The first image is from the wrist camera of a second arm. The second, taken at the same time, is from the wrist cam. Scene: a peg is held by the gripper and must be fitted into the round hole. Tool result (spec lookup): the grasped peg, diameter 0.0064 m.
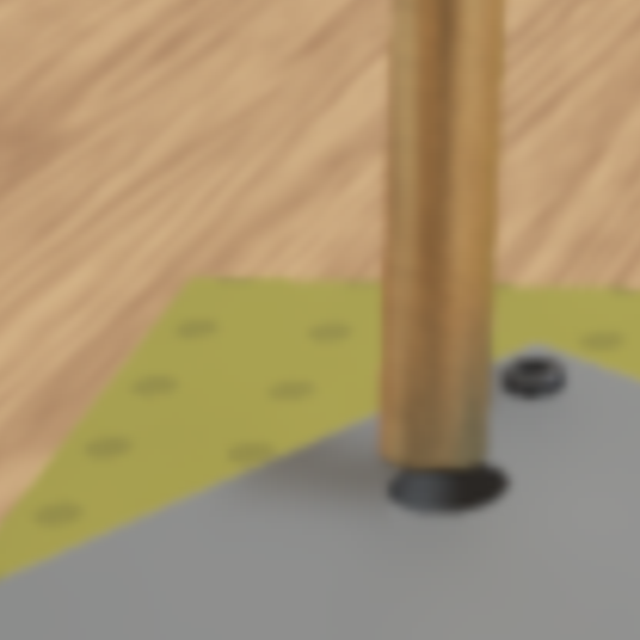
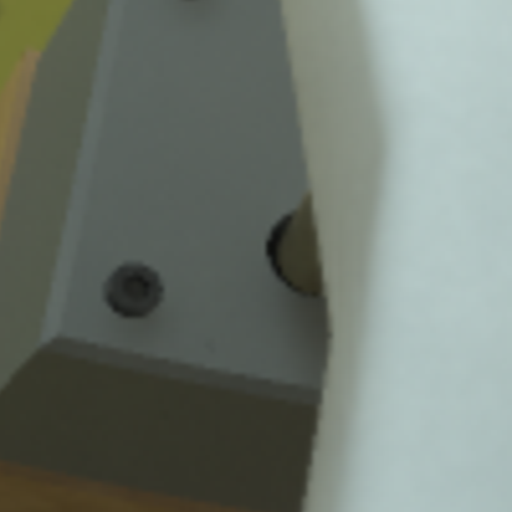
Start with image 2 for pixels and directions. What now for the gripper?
Tilt the peg's back end 9° right, pivoting on its tip. Move the peg 1 mm up in the image. Then guide it straight in.
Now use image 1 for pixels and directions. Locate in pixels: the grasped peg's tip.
(433, 459)
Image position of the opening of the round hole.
(448, 486)
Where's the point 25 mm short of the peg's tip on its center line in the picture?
(447, 29)
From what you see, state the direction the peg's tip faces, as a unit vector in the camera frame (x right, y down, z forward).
[-0.04, 0.96, 0.28]
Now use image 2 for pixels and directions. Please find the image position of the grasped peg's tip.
(320, 257)
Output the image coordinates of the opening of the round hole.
(312, 252)
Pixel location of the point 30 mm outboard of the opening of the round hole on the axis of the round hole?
(485, 80)
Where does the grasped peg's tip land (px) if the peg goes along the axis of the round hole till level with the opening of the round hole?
(313, 264)
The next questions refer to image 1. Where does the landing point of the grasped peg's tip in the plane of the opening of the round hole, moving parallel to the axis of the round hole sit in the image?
(434, 482)
